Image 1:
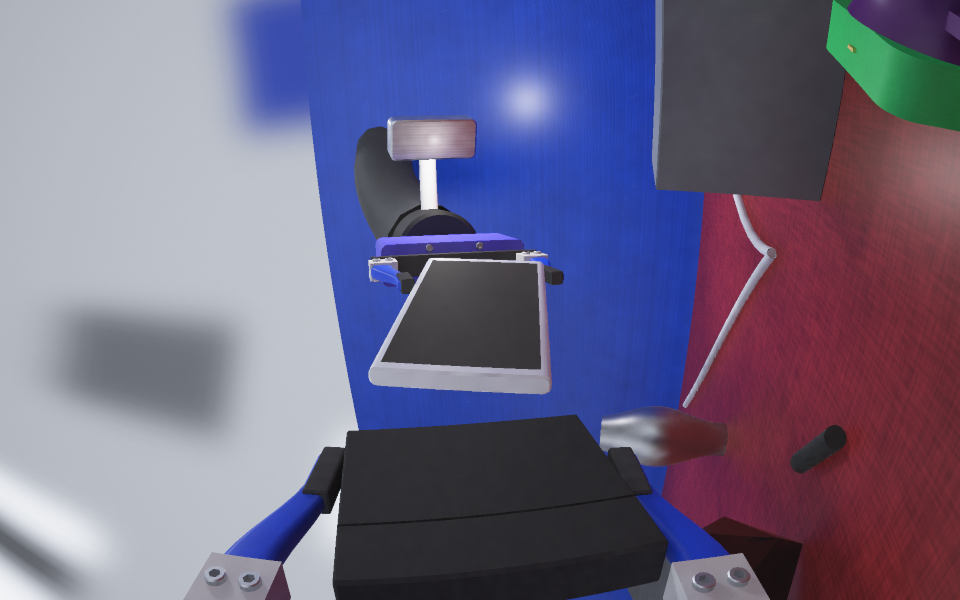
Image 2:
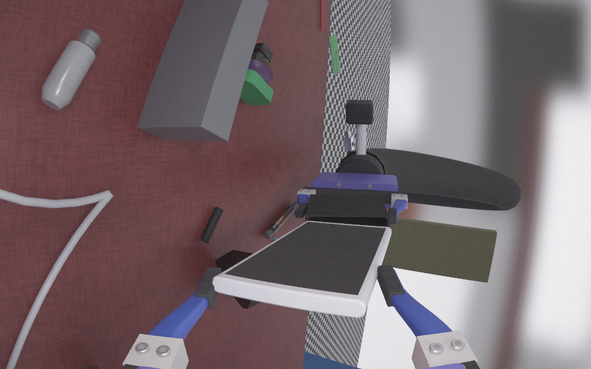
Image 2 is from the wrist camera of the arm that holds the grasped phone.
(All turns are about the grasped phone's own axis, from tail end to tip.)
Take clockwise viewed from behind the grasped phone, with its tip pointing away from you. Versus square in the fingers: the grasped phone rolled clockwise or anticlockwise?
Clockwise
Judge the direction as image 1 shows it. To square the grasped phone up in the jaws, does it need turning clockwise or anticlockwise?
Clockwise
